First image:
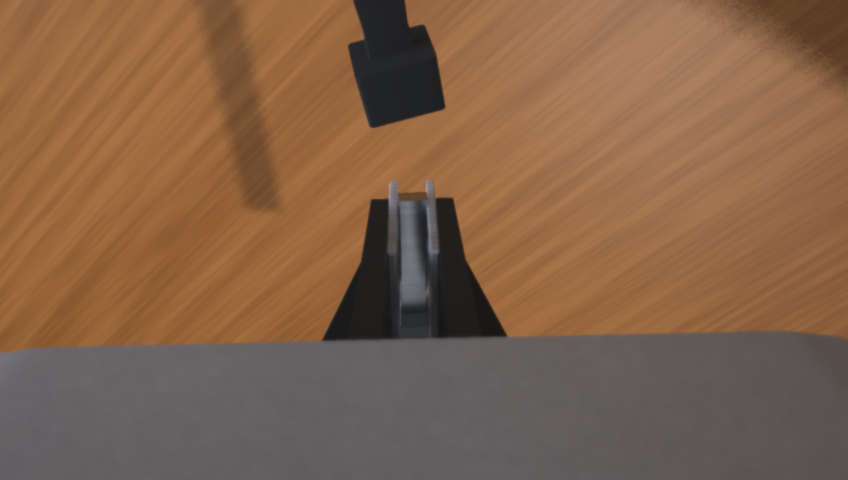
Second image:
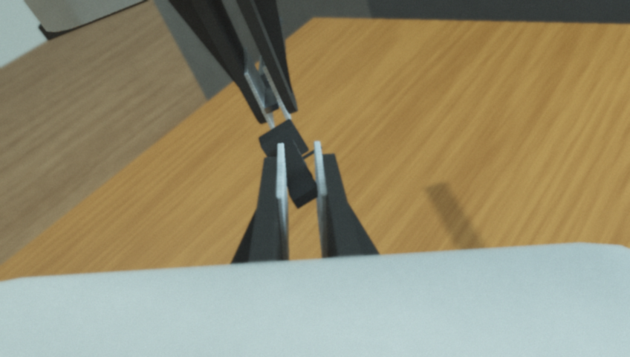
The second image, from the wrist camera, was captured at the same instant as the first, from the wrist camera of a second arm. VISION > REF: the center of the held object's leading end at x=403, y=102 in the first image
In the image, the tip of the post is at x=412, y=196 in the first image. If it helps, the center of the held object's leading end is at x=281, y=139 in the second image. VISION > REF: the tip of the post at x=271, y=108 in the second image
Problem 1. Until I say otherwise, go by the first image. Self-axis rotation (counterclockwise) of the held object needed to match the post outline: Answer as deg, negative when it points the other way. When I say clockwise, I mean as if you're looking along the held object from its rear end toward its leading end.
-6

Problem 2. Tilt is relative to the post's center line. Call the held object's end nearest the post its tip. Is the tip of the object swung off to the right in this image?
Yes.

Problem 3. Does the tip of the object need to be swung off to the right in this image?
No.

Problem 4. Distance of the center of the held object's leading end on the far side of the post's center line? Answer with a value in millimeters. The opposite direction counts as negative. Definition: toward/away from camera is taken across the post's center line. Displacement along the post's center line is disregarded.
6

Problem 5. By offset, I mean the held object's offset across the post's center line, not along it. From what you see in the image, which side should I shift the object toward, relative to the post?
The right

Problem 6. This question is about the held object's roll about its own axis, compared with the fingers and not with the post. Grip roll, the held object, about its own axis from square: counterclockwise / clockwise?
Counterclockwise

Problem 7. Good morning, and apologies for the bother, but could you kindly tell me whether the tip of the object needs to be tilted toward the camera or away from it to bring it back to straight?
Toward

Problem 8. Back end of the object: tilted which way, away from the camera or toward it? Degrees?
Toward the camera, 8°
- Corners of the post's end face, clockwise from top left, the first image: x=397, y=193, x=426, y=191, x=428, y=199, x=398, y=201
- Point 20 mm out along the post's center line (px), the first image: x=412, y=106
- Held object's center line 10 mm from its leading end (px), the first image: x=392, y=56
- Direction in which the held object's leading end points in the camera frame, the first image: [0.17, 0.65, 0.74]
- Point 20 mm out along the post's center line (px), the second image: x=271, y=130
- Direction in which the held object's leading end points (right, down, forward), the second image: [-0.18, -0.34, 0.92]
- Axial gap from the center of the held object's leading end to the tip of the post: 18 mm
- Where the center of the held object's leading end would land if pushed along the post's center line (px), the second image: x=281, y=120
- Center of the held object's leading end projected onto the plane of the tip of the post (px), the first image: x=404, y=178

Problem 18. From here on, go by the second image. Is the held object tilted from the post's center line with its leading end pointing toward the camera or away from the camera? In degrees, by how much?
12° away

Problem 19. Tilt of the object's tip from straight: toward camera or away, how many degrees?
Away, 12°
